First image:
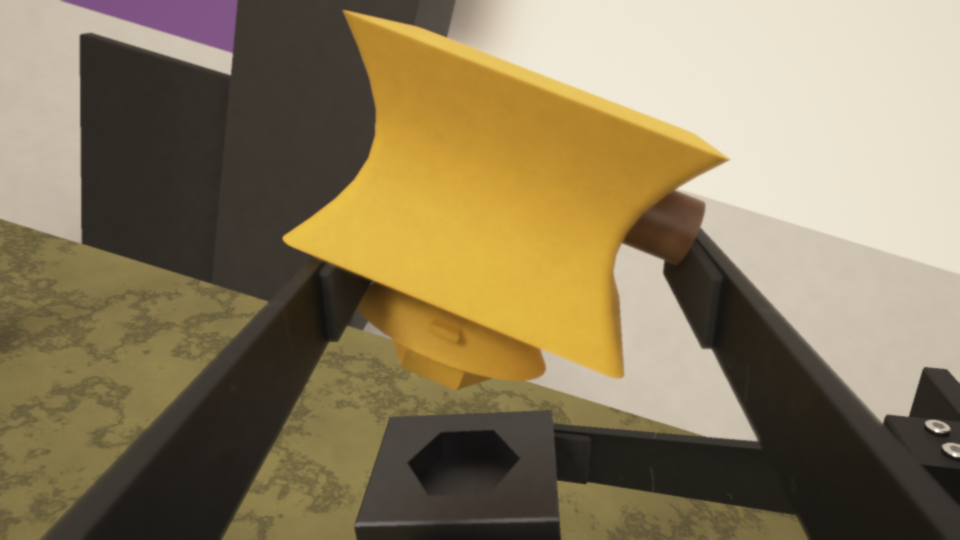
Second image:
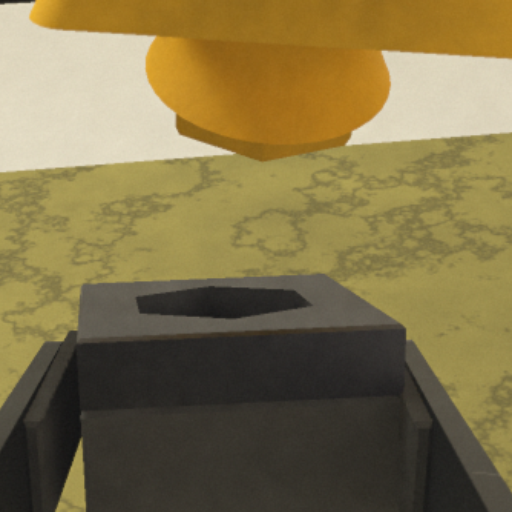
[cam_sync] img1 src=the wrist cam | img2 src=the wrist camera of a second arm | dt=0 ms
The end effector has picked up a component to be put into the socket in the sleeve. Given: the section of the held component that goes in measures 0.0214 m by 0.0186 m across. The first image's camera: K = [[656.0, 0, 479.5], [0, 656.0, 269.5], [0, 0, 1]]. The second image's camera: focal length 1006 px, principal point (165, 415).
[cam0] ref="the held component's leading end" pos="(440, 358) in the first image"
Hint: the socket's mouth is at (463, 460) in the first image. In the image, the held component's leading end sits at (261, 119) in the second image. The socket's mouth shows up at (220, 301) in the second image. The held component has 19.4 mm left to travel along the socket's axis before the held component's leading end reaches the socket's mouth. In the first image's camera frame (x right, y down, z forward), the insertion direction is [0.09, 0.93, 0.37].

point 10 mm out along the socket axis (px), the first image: (457, 416)
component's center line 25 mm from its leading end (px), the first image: (485, 238)
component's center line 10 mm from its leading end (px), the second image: (271, 27)
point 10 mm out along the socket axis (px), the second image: (219, 210)
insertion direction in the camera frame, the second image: [0.03, 0.96, 0.28]
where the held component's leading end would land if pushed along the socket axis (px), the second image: (262, 295)
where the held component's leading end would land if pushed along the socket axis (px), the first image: (451, 444)
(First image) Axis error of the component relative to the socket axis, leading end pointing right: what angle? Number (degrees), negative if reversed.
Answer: -24.8
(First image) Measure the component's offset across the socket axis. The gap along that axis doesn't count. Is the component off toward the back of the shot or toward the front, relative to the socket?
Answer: Toward the back
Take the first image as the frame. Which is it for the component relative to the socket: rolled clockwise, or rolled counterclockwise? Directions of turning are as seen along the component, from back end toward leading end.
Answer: clockwise
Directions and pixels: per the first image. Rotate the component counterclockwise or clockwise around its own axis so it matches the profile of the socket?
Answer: counterclockwise
